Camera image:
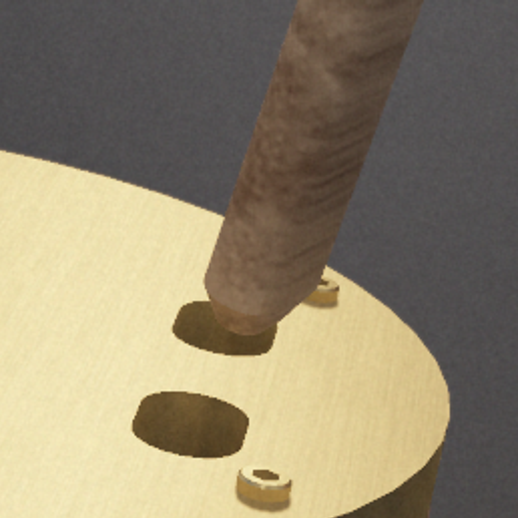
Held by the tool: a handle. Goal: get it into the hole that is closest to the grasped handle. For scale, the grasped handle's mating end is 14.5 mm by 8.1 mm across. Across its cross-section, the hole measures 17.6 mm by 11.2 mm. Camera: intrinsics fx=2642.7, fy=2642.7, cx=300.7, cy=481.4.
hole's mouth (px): (190, 423)
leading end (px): (250, 314)
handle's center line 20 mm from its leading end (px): (311, 140)
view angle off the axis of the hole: 69°
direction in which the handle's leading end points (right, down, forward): [-0.30, 0.78, 0.55]
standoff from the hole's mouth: 13.0 mm
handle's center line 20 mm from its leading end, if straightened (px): (287, 117)
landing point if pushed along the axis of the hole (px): (227, 436)
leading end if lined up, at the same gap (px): (213, 302)
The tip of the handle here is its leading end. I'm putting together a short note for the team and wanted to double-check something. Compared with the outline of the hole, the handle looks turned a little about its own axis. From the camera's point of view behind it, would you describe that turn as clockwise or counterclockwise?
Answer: Clockwise
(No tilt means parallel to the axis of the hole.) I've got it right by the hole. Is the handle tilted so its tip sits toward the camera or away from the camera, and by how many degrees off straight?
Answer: Tip away from the camera, 12°
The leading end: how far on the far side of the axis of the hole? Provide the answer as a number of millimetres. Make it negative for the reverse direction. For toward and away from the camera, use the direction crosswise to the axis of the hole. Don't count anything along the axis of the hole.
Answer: -1.7
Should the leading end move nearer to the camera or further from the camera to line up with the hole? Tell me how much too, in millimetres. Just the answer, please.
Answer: 1.7 mm further
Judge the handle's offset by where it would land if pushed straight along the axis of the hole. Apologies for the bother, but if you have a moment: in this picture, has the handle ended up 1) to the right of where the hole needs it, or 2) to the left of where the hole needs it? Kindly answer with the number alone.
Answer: 1
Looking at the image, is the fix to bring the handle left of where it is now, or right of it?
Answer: The fix is to bring it left.
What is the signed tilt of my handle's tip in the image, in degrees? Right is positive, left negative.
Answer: -8°
